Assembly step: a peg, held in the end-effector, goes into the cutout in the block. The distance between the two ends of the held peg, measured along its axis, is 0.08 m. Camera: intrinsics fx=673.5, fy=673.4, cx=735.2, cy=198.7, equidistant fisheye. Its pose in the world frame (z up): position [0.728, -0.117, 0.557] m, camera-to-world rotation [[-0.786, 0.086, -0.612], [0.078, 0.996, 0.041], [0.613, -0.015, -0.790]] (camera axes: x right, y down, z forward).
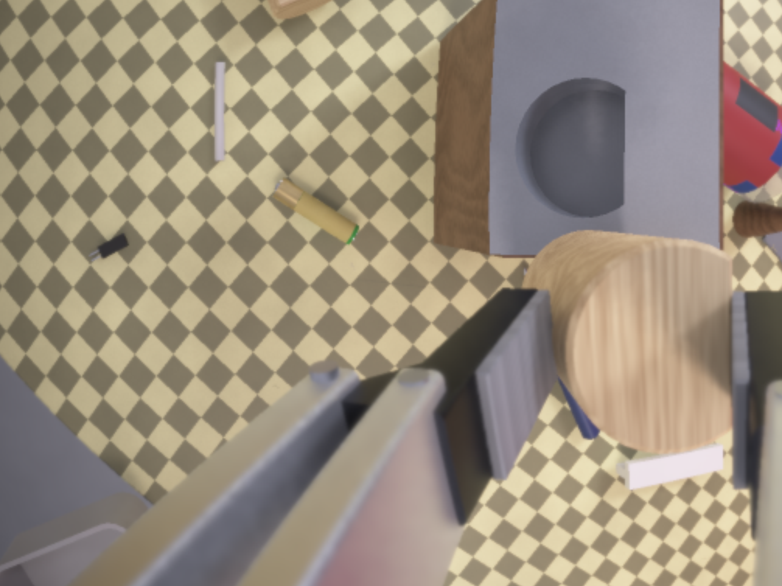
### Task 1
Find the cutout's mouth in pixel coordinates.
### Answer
(583, 147)
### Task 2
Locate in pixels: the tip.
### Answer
(588, 298)
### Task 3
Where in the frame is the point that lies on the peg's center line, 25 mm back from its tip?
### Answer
(607, 310)
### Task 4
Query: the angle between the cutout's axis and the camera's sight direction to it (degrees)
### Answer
10.0
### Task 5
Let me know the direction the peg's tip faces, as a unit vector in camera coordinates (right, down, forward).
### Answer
[-0.41, 0.02, 0.91]
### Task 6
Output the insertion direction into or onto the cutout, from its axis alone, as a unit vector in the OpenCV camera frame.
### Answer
[-0.08, 0.02, 1.00]
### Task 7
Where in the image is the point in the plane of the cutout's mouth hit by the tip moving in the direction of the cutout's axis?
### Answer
(590, 297)
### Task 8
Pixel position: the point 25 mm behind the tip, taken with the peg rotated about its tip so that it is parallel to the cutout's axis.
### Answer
(575, 311)
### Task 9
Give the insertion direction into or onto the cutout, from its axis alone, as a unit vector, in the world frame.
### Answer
[-0.54, 0.05, -0.84]
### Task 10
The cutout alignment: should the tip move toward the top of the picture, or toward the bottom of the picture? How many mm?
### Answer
44 mm up
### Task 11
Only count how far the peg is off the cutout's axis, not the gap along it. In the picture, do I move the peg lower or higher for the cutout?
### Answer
Move it higher in the picture.
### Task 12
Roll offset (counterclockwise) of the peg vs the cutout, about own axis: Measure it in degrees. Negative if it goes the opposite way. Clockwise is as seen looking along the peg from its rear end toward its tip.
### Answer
0.4
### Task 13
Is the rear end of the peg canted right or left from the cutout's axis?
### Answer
right
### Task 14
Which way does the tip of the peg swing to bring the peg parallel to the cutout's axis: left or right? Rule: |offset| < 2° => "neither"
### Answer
right
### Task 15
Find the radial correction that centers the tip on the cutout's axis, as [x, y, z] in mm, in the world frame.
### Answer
[-2.7, -44.3, -1.0]
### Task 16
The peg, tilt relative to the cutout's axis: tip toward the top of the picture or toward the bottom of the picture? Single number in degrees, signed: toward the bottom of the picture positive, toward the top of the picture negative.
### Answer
0.4
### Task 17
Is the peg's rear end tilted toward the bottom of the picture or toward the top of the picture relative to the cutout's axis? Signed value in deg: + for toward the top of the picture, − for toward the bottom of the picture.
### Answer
0.4
